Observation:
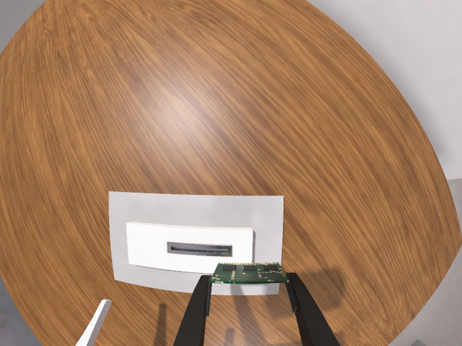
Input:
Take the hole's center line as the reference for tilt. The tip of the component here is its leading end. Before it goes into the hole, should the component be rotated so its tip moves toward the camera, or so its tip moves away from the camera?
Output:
It should be rotated so its tip moves toward the camera.
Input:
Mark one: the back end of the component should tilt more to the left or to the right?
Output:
right
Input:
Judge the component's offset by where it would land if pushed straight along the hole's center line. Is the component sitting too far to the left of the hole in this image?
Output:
No
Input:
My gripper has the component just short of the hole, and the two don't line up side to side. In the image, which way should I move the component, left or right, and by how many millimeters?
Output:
Left, 40.7 mm
